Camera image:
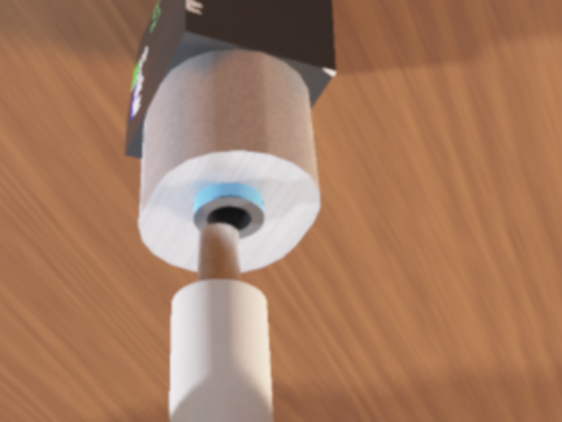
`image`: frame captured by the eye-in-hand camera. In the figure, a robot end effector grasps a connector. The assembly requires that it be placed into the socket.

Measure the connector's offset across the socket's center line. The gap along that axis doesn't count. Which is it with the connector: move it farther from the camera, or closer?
Move it farther from the camera, 0.6 mm.
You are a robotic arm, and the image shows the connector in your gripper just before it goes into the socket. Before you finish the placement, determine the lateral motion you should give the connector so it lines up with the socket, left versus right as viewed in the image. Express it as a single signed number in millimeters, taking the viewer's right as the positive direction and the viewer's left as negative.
+1.5 mm
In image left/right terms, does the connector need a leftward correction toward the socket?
No
